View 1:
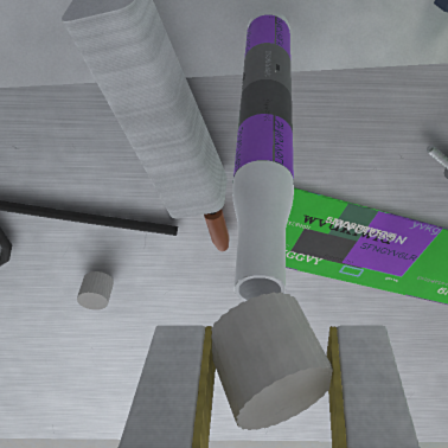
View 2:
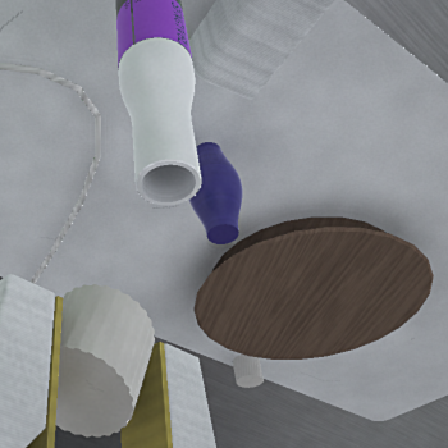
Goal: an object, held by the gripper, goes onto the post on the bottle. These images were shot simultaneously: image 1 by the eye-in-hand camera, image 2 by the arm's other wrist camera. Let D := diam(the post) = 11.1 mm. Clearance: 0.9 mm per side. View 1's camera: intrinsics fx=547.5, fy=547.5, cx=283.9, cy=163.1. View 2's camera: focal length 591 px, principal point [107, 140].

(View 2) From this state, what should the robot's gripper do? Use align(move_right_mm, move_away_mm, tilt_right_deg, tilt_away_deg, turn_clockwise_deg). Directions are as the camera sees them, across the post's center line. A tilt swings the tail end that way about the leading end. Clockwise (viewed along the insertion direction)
align(11.6, -12.5, 15, 19, 0)

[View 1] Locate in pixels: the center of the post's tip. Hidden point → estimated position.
[259, 290]

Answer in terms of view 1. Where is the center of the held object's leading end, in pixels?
[253, 324]

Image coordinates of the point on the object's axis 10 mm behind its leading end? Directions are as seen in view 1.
[277, 378]

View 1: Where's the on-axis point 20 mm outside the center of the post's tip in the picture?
[256, 381]

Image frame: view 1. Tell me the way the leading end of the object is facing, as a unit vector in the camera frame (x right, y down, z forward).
[-0.41, -0.64, 0.65]

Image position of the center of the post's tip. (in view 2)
[168, 184]

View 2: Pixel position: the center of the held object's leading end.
[104, 327]

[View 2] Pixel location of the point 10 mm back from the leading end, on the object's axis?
[84, 374]

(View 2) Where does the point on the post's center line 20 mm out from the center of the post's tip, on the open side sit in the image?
[180, 286]

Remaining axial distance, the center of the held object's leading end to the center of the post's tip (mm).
18.6 mm

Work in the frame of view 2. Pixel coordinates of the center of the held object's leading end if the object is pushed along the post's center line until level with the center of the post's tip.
[104, 234]

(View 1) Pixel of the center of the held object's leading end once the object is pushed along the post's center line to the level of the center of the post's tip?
[257, 238]
